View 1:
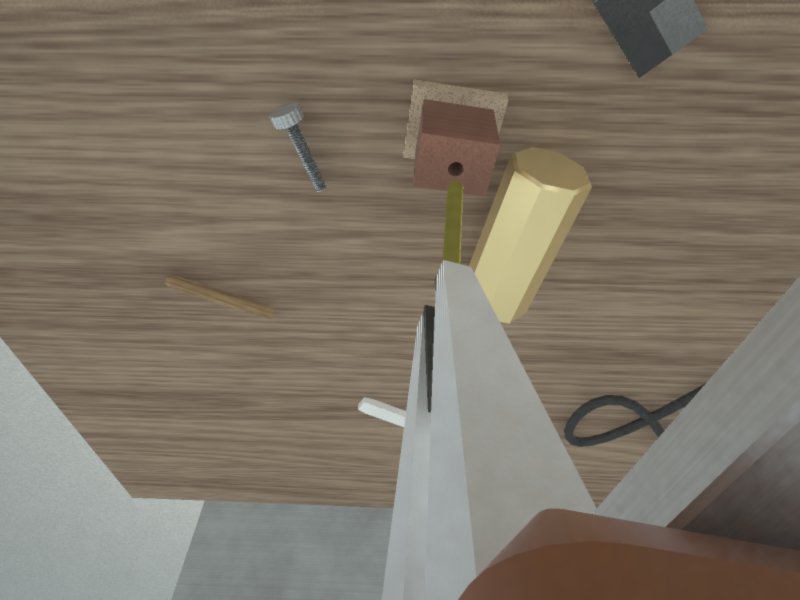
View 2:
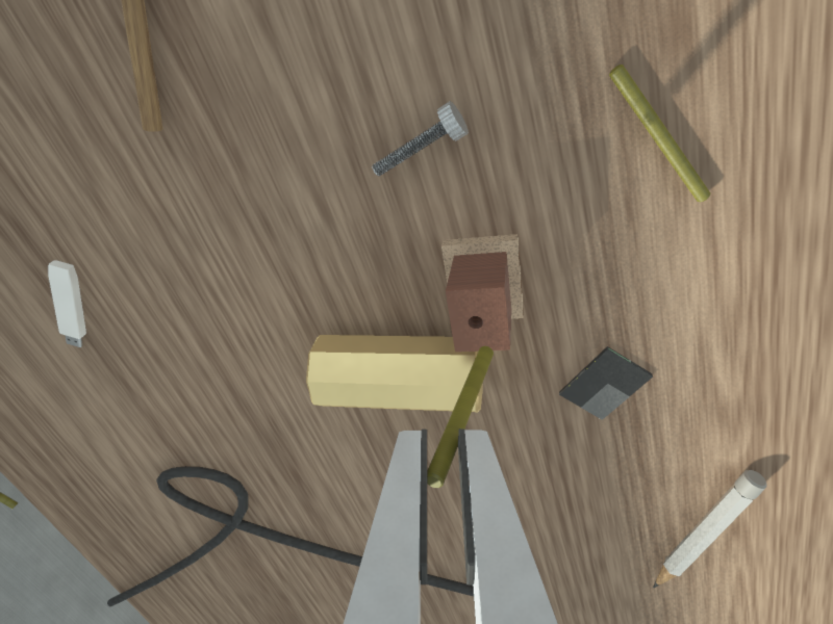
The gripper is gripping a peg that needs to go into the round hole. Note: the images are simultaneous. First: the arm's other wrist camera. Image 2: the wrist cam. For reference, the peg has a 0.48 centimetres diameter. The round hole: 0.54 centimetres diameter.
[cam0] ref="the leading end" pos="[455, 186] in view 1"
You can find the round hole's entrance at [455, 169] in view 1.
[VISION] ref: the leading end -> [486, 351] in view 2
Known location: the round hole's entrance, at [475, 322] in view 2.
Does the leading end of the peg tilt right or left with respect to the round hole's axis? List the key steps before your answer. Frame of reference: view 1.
Leading end at [455, 186]
20 mm back along its center line: [452, 233]
If it were straight, that would be at [457, 224]
The difference has a component of 4.8 px left
At about 3.56 px/mm, that's 4.8 / 3.56 = 1.3 mm
Its rear end leans asin(1.3 / 20) = 4° that way, so its leading end points right
Final answer: right
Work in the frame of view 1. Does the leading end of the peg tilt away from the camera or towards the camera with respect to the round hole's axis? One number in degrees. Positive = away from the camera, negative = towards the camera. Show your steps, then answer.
If it were straight, the peg would be seen about 31° from end-on
It's seen about 41° from end-on
Its rear end leans 41 - 31 = 10° away from the camera, so its leading end points towards the camera
Final answer: -10
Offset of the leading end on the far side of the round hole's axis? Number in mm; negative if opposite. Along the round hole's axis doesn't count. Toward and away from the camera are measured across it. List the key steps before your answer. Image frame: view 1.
View 1: leading end at [455, 186], round hole at [455, 169]
View 2: leading end at [486, 351], round hole at [475, 322]
Let g be the gap along the axis, d the offset away from view 1's camera, and s the offset to the right in view 1
s ≈ -0.4 mm
In view 1 it looks 5.0 mm out along the axis: 0.5 g + 0.87 d = 5.0
In view 2 it looks 4.6 mm across the axis (right is positive): -0.9 d + 0.44 s = 4.6
Solving: g = 19.2 mm, d = -5.3 mm
Final answer: -5.3
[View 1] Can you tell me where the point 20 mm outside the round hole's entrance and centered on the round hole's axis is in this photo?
[457, 201]
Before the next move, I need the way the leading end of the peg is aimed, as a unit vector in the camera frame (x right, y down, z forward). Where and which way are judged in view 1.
[0.09, -0.80, 0.59]
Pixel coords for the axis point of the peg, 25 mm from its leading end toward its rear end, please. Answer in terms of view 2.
[465, 402]
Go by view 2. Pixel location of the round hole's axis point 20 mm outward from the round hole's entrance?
[470, 357]
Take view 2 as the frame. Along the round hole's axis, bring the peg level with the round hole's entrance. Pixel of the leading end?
[489, 317]
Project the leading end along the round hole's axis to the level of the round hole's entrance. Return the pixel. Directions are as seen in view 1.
[453, 154]
